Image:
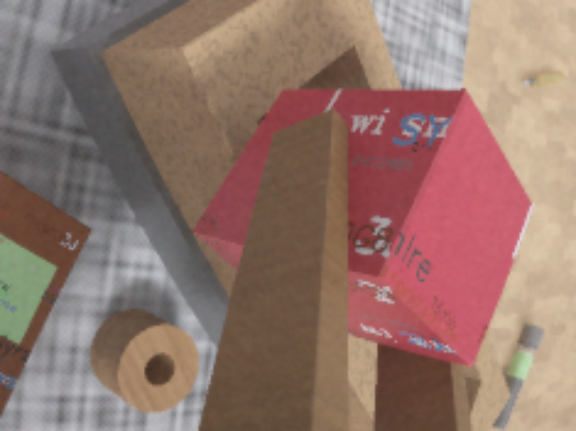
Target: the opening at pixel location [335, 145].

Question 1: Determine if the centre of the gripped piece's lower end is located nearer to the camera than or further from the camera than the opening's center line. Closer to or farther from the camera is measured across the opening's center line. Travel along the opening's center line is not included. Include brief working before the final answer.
Leading end at [286, 207], opening at [335, 145]
Gap along the axis ≈ 9.2 mm
Pushed straight in, it lands at [261, 203]
Its miss has a component of 66.3 px nearer to the camera
Scale that way ≈ 2.77 px/mm
Offset = 66.3 / 2.77 = 23.9 mm
Final answer: Nearer
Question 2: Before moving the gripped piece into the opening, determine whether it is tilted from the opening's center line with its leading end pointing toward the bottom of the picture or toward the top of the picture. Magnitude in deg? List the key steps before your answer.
Leading end at [286, 207]
50 mm back along its center line: [469, 235]
If it were straight, that would be at [465, 237]
The difference has a component of 1.8 px toward the top of the picture
At about 5.14 px/mm, that's 1.8 / 5.14 = 0.4 mm
Its back end leans asin(0.4 / 50) = 0° that way
Final answer: 0 degrees
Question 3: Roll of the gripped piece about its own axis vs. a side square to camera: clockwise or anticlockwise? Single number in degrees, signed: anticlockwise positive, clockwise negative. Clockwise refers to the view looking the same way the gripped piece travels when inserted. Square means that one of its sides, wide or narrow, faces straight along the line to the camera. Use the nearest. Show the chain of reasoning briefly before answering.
Across its leading end, its midline runs from [247, 275] to [322, 144]
Square to the camera, that would run from [273, 286] to [300, 129]
So it's rolled about 27° clockwise
Final answer: -27
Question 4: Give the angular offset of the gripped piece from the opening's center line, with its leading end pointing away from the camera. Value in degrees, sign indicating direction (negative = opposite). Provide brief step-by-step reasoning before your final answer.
If it were straight, the gripped piece would be seen about 43° from end-on
It's seen about 45° from end-on
Its back end leans 45 - 43 = 2° further from the camera, so its leading end points nearer to the camera
Final answer: -2
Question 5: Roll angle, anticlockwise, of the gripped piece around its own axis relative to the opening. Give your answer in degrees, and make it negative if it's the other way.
19
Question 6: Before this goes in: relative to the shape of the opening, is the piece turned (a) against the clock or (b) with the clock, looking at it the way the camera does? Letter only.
a
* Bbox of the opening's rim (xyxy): [256, 44, 399, 250]
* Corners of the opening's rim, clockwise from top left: [256, 120], [354, 44], [399, 164], [316, 250]
